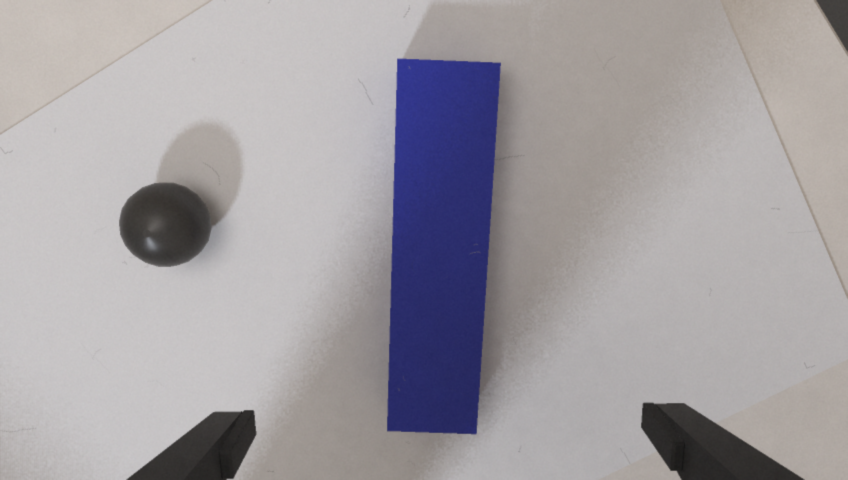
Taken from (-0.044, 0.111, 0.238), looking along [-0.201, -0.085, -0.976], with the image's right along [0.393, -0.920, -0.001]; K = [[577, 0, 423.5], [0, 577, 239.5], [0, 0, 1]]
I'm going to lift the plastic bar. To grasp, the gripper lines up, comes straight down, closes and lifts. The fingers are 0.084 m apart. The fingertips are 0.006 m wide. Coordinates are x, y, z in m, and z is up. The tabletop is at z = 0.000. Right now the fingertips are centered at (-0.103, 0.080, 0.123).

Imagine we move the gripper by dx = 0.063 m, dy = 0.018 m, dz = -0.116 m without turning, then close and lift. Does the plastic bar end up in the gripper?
Yes

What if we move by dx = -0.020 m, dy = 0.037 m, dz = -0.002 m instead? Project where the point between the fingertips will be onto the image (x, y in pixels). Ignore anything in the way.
(261, 428)

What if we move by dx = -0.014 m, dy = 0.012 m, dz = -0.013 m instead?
(375, 422)

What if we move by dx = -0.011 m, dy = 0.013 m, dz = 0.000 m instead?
(374, 438)

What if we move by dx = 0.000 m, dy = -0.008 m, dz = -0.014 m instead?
(477, 398)

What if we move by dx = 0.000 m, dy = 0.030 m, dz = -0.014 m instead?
(331, 343)
